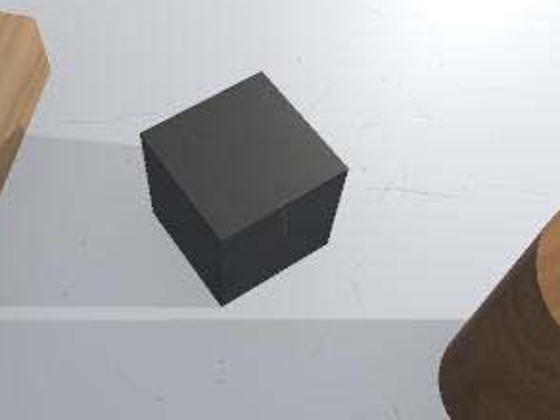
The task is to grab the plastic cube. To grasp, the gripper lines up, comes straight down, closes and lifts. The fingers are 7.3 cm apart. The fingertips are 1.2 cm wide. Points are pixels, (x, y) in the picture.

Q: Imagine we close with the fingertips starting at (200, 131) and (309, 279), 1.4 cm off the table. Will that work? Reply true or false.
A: true
